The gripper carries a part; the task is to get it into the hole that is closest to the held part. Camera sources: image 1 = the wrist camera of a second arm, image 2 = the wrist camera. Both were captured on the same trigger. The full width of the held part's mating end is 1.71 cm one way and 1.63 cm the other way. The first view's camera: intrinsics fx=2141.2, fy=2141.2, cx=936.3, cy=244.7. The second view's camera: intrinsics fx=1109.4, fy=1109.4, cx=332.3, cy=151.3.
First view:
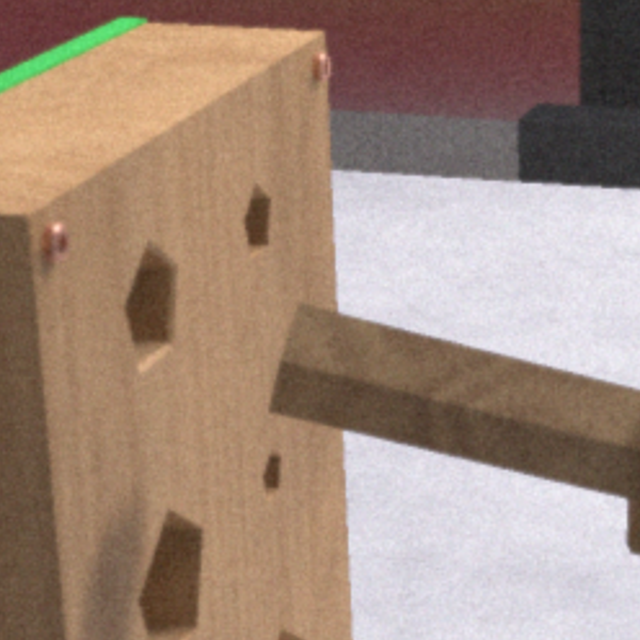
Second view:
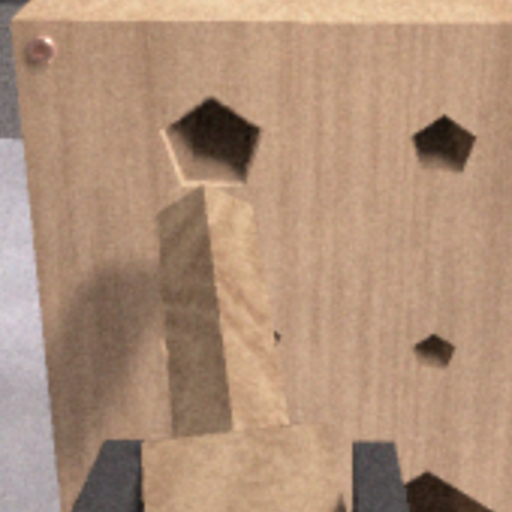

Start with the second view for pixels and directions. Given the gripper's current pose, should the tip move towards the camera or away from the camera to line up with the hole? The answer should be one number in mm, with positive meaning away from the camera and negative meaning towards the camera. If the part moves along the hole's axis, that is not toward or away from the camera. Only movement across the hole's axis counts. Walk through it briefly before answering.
The second view: tip at (205, 221), hole at (212, 145)
The first view: tip at (285, 355), hole at (153, 306)
Let g be the gap along the axis, d the offset away from the second view's camera, and s the offset to the right in the second view
s ≈ 2.2 mm
In the second view it looks 13.6 mm out along the axis: 0.38 g + 0.93 d - 0.01 s = 13.6
In the first view it looks 19.3 mm out along the axis: 0.93 g + 0.03 d + 0.37 s = 19.3
Solving: g = 19.7 mm, d = 6.6 mm
So: -6.6
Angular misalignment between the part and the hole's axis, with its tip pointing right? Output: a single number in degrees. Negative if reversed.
-13
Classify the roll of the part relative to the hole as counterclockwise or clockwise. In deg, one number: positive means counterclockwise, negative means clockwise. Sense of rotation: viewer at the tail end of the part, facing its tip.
0
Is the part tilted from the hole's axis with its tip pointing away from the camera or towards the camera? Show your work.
Tip at (205, 221)
50 mm back along its center line: (232, 443)
If it were straight, that would be at (168, 373)
The difference has a component of 65.3 px away from the camera
At about 5.86 px/mm, that's 65.3 / 5.86 = 11.1 mm
Its tail end leans asin(11.1 / 50) = 13° that way, so its tip points towards the camera
So: towards
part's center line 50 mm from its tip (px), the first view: (605, 435)
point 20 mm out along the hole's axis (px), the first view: (283, 312)
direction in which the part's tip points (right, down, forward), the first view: [-0.94, -0.26, -0.21]
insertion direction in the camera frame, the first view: [-1.00, -0.05, 0.03]
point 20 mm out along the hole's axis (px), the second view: (201, 186)
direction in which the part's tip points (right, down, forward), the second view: [-0.17, -0.61, 0.78]
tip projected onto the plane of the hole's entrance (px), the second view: (215, 178)
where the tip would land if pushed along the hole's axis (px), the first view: (157, 348)
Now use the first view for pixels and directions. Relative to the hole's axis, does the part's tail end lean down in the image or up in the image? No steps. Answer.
down
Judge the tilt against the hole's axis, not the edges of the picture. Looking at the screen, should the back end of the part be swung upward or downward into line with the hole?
upward
